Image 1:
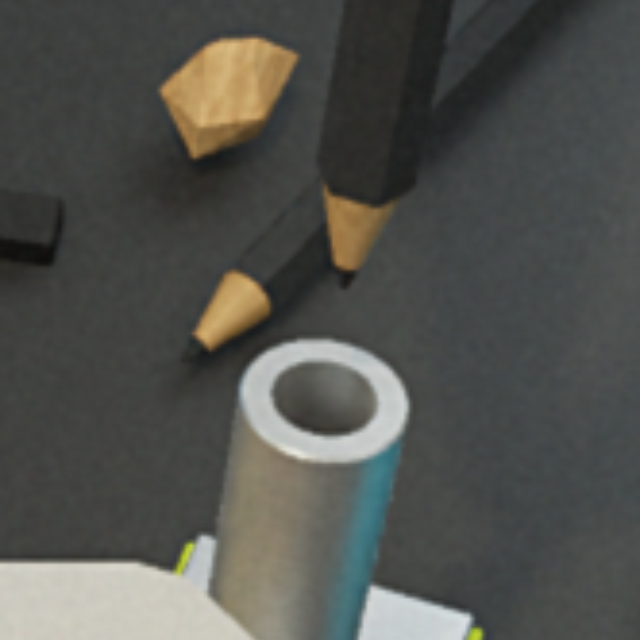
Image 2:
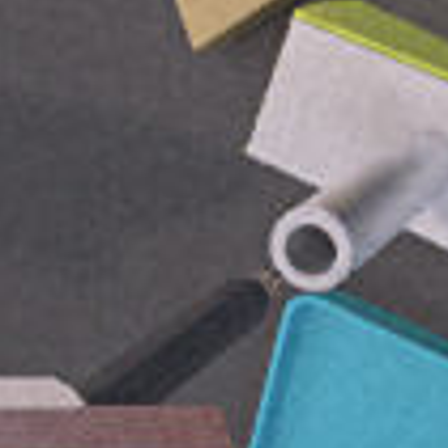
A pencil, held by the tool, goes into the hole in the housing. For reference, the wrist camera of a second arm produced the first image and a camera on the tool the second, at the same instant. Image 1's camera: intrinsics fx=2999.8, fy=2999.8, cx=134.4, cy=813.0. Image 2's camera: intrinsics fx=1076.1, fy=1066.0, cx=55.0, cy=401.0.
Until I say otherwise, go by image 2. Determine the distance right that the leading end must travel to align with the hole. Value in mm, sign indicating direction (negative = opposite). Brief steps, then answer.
Leading end at [279, 273], hole at [310, 250]
Gap along the axis ≈ 16.9 mm
Pushed straight in, it lands at [311, 249]
Its miss has a component of 0.7 px right
Scale that way ≈ 4.28 px/mm
Offset = 0.7 / 4.28 = 0.2 mm
Answer: -0.2
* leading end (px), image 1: [343, 286]
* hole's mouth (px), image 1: [324, 398]
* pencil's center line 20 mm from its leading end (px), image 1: [371, 144]
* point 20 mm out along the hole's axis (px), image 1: [349, 266]
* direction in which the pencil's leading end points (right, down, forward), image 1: [-0.09, 0.61, 0.79]
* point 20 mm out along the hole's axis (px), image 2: [272, 279]
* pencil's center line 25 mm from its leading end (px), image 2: [226, 313]
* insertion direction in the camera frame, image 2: [0.57, -0.40, 0.72]
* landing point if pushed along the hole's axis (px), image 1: [322, 396]
